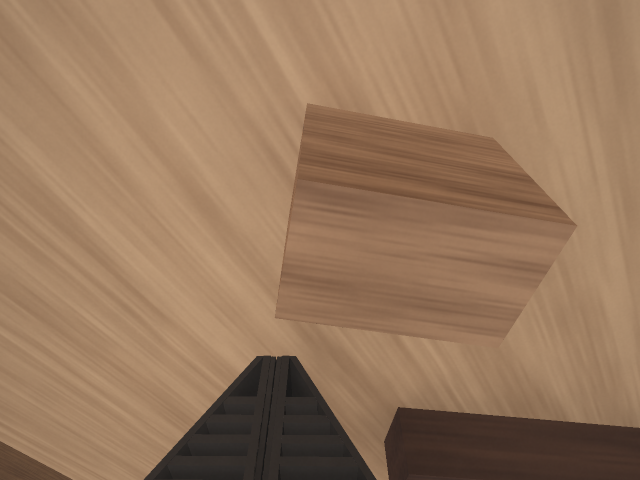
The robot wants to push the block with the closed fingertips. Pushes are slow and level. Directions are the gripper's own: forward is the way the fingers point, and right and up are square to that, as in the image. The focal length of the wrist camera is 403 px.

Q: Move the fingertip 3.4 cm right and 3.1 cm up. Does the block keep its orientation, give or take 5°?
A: No

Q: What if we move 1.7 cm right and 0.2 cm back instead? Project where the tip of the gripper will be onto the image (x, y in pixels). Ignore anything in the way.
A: (357, 388)
